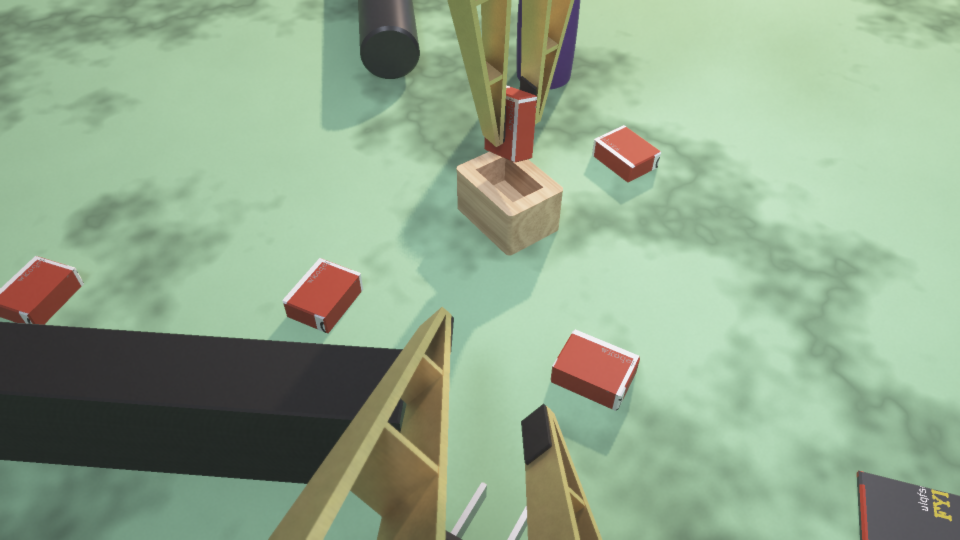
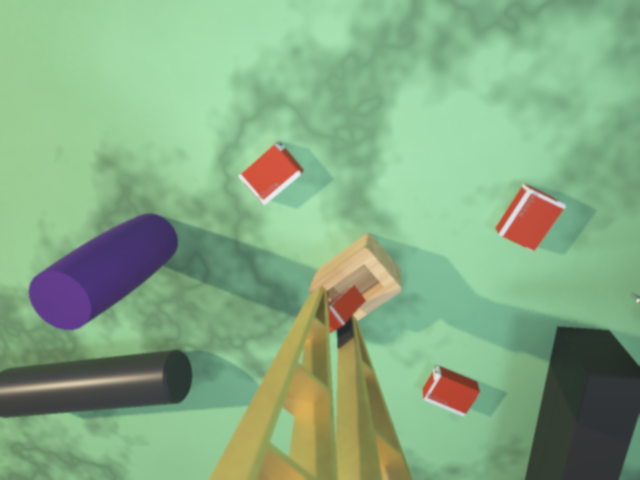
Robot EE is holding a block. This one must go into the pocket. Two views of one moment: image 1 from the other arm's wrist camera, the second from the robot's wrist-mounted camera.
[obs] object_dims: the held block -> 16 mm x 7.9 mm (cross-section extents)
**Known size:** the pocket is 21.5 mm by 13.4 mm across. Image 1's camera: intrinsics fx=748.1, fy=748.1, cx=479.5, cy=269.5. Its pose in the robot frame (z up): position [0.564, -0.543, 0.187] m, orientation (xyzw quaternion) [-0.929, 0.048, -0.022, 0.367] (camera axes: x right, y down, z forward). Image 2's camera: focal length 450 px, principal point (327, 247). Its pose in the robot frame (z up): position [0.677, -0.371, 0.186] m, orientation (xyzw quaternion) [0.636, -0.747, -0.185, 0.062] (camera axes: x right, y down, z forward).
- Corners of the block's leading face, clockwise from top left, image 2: (329, 302), (354, 285), (365, 299), (339, 316)

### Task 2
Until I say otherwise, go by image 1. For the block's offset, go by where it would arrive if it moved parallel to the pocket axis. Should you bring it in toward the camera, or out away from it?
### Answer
In toward the camera
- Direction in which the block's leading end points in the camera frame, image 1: [-0.04, 0.88, 0.47]
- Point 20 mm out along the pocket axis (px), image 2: (349, 313)
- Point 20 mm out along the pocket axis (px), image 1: (511, 131)
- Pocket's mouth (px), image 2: (354, 290)
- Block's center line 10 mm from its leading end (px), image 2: (335, 312)

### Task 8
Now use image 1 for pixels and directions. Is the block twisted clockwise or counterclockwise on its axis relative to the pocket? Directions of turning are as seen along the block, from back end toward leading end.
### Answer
Counterclockwise
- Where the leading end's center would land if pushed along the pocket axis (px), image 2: (348, 291)
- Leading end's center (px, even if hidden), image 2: (346, 301)
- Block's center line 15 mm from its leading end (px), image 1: (510, 111)
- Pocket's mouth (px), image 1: (509, 178)
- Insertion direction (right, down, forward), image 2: [0.14, -0.36, 0.92]

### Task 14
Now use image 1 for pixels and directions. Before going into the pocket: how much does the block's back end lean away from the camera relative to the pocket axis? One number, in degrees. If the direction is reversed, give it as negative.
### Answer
19.2
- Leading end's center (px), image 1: (507, 154)
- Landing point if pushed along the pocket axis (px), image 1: (507, 174)

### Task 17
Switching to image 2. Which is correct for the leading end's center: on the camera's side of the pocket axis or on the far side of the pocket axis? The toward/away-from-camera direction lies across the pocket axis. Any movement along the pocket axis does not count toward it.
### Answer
Far side

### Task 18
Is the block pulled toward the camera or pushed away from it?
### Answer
pushed

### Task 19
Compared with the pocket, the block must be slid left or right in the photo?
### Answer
Right

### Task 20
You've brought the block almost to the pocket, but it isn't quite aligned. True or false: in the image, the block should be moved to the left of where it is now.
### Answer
False

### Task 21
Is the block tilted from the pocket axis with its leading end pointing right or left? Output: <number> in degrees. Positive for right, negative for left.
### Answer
19.0

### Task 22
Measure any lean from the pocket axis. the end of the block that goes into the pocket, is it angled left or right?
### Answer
right
